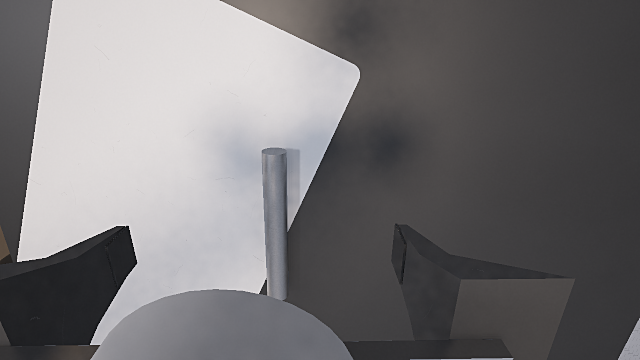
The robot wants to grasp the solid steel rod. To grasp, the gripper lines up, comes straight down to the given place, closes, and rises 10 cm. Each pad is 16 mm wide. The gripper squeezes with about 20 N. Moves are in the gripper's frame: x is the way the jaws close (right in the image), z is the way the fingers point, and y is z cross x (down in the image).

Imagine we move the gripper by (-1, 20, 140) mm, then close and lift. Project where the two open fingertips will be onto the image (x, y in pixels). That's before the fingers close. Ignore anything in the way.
(224, 165) and (349, 165)

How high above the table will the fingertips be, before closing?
6 mm

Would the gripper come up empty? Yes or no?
No

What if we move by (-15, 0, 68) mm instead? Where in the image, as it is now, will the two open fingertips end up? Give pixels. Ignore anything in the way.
(165, 176) and (339, 175)

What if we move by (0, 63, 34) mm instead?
(188, 309) and (368, 307)

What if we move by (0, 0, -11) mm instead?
(117, 263) and (400, 260)

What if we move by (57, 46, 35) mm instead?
(296, 281) and (479, 279)

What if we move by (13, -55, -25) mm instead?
(91, 107) and (485, 107)

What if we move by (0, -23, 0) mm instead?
(119, 186) and (398, 185)

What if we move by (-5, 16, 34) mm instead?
(163, 233) and (363, 232)

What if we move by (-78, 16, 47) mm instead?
(27, 222) and (218, 221)
